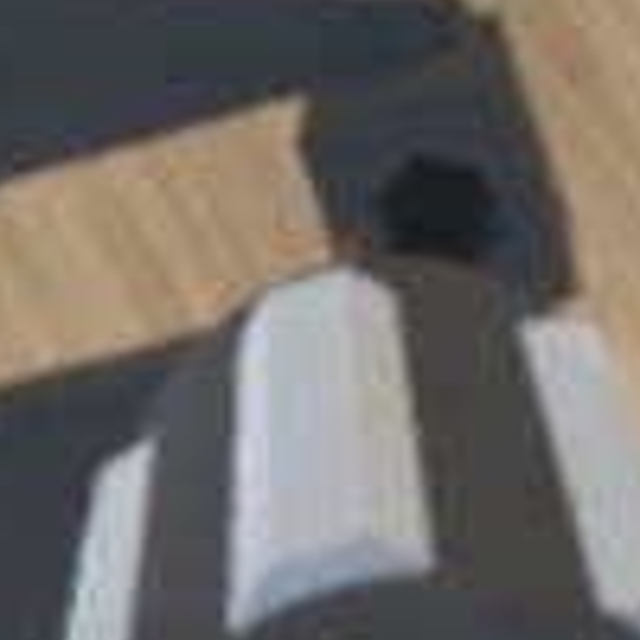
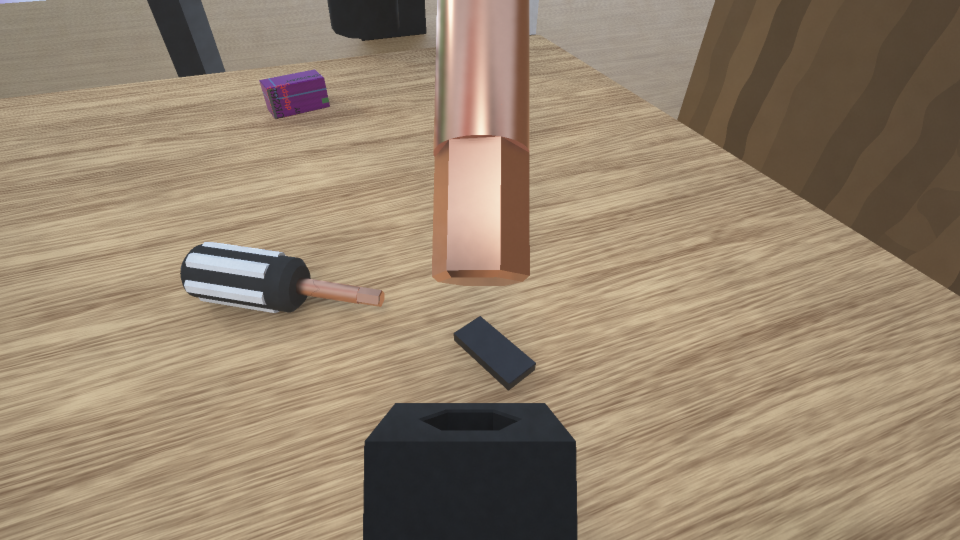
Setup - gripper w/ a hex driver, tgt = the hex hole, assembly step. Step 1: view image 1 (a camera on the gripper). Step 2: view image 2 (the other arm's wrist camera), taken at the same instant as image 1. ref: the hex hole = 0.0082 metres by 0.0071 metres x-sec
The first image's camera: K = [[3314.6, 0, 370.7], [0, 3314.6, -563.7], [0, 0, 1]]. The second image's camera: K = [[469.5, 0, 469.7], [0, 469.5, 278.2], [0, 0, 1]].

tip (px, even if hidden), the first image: (366, 301)
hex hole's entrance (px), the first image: (436, 220)
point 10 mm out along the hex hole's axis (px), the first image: (435, 259)
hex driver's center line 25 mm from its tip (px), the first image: (380, 425)
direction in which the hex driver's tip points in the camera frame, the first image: [-0.03, 0.01, 1.00]
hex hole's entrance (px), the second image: (470, 418)
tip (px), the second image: (479, 282)
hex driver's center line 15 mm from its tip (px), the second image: (482, 94)
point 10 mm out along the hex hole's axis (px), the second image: (470, 299)
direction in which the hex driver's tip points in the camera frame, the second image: [-0.01, 0.99, -0.12]
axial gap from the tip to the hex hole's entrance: 11.2 mm
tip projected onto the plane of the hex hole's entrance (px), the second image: (480, 432)
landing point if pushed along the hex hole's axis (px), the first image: (371, 254)
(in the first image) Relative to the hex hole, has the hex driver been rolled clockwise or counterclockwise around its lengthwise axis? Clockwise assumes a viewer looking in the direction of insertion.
clockwise
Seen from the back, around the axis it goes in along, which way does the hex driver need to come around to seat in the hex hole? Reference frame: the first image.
Counterclockwise
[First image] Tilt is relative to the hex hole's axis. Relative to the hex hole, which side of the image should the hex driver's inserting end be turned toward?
Right
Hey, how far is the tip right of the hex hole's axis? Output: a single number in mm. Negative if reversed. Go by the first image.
-4.0
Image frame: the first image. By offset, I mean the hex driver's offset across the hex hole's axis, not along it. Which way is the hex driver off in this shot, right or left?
It's off to the left.
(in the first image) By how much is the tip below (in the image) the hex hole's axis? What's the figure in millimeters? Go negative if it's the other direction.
2.1
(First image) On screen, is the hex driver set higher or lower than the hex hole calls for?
lower
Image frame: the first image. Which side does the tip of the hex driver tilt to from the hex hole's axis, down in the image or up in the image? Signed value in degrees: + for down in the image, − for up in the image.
0.3
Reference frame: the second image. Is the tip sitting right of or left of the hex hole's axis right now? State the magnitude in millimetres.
0.8 mm right
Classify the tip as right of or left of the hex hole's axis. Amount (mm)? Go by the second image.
0.8 mm right
